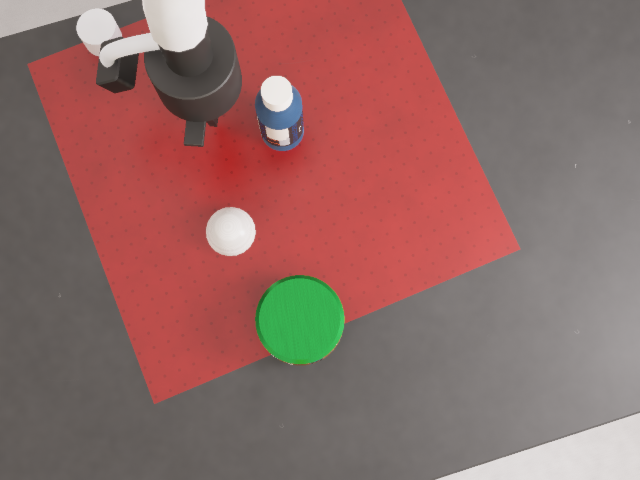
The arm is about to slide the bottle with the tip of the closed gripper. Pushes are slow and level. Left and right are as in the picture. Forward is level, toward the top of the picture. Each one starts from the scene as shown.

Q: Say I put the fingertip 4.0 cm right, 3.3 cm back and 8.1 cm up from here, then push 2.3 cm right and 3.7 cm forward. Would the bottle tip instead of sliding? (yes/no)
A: yes

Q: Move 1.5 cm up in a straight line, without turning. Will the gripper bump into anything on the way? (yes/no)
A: no
